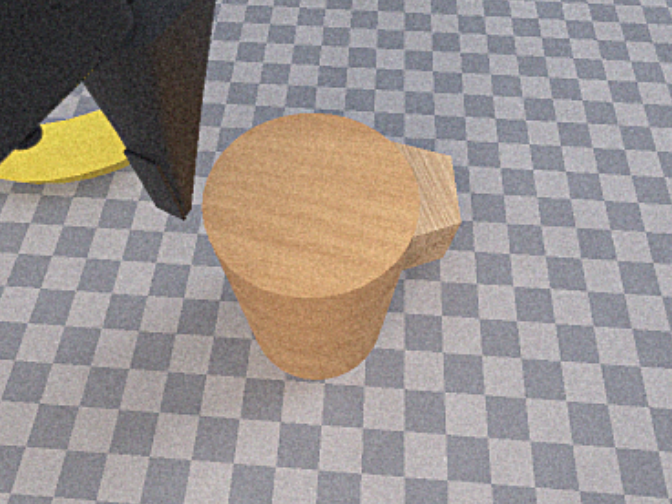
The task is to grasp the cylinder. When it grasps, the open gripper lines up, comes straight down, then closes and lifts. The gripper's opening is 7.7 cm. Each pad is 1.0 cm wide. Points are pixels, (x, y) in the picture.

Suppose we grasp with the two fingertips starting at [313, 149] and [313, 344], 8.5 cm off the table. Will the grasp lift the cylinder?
Yes
